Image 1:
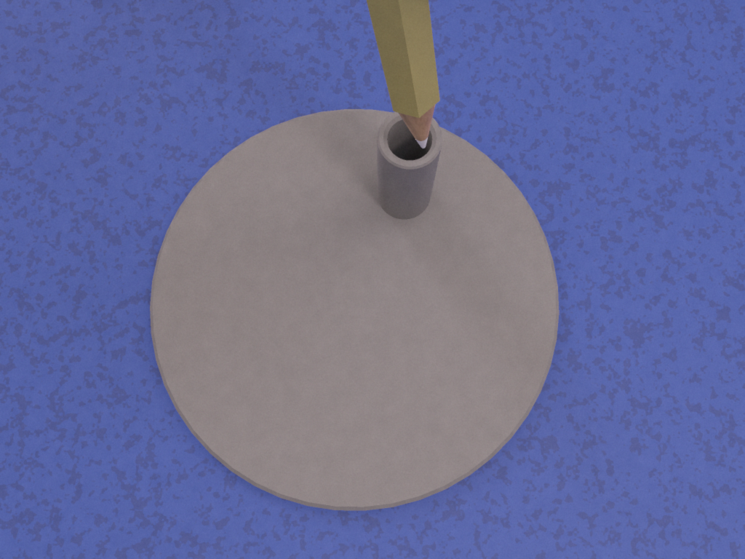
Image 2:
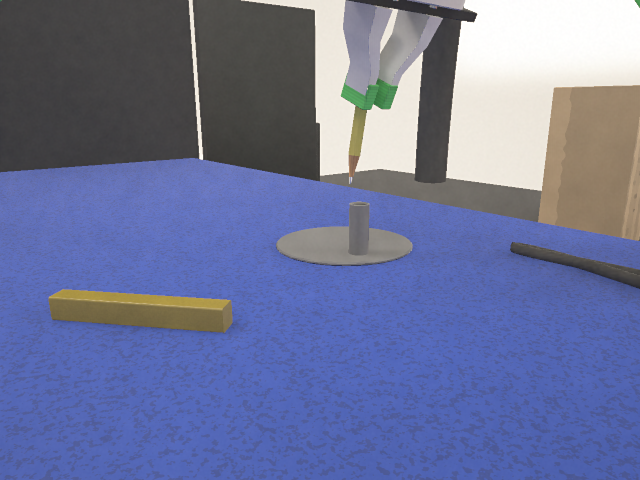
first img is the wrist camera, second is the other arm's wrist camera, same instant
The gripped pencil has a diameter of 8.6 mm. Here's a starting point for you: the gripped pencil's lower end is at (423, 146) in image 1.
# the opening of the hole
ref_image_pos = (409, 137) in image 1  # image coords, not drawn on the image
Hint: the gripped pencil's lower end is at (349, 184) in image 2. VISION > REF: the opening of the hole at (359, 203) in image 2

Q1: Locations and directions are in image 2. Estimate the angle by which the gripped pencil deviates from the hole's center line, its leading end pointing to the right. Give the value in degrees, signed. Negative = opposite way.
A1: -8
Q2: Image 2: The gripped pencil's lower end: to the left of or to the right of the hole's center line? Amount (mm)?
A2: 6.2 mm left
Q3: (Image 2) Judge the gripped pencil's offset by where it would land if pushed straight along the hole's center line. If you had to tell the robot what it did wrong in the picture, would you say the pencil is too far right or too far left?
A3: I'd say it's too far left.
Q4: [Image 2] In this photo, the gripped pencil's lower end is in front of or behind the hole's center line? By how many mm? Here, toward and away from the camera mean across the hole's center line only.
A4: 3.4 mm behind
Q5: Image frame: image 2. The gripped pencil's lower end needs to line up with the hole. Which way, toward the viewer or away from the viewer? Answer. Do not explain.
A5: toward
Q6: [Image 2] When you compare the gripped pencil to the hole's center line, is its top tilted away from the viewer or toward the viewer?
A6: away
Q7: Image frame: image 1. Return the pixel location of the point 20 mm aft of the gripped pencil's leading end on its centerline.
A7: (412, 87)
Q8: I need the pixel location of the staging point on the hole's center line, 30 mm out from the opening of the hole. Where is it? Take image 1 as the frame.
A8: (418, 59)
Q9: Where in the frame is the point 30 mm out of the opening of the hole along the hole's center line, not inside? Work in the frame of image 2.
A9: (360, 155)
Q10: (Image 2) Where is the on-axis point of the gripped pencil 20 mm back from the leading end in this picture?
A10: (354, 152)
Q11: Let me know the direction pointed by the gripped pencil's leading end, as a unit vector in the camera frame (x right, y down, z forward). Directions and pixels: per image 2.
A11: [-0.13, 0.97, 0.22]
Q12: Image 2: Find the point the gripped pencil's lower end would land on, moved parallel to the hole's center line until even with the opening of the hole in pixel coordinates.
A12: (349, 202)
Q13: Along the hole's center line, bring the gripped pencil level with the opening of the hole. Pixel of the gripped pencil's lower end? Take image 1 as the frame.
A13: (419, 170)
